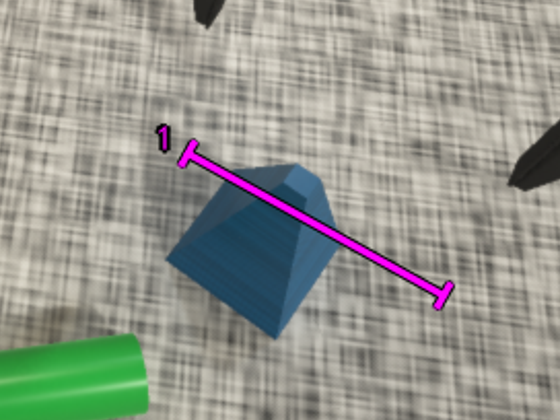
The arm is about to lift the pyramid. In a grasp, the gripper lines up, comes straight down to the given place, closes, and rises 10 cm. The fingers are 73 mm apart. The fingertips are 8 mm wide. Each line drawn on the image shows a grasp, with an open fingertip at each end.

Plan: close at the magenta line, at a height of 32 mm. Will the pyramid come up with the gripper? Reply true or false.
true
